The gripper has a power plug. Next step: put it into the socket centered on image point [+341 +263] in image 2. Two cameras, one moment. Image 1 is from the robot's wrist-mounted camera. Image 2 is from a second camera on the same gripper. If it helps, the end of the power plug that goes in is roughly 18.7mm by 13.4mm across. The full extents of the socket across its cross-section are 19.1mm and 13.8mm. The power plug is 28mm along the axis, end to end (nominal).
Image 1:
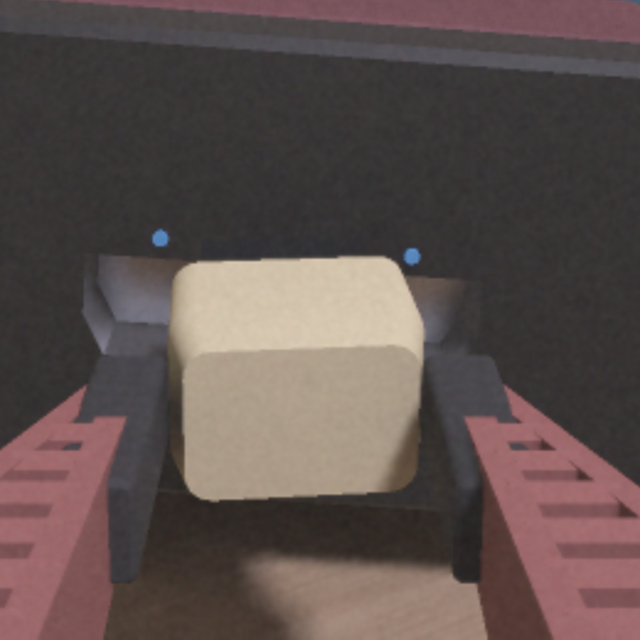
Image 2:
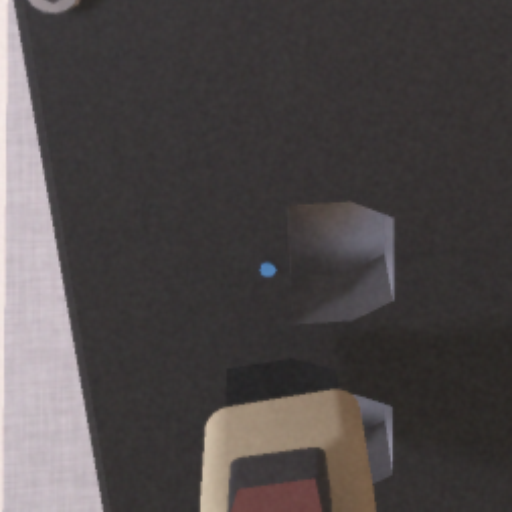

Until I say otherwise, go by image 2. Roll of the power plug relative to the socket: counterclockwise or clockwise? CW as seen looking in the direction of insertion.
counterclockwise
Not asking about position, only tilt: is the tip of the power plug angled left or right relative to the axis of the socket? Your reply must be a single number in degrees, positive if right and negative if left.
-2.0
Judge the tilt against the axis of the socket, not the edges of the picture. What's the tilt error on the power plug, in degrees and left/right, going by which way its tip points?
2.0° left
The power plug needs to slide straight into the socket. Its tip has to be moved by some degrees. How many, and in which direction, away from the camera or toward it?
4.8 degrees, toward the camera.
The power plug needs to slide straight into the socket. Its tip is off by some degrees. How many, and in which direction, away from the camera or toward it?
4.8 degrees, away from the camera.
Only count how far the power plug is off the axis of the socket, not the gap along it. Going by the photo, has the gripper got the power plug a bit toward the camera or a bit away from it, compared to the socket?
A bit away from the camera, 16 mm.
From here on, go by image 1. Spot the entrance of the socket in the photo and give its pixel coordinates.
(404, 326)
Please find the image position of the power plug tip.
(281, 290)
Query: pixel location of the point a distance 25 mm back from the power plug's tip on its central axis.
(299, 404)
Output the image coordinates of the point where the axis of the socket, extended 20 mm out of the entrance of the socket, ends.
(423, 404)
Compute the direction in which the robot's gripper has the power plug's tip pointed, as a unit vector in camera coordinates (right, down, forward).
[-0.08, -0.21, 0.97]
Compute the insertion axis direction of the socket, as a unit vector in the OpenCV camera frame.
[0.00, -0.18, 0.98]
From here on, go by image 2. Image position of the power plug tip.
(289, 419)
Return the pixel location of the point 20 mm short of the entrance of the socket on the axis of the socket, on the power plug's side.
(353, 376)
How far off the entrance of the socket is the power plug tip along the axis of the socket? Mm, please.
9 mm
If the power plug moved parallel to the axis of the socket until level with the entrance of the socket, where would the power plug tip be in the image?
(288, 365)
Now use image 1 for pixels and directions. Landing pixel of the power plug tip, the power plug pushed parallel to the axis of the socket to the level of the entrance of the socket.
(282, 261)
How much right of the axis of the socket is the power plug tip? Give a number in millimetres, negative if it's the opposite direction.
-15
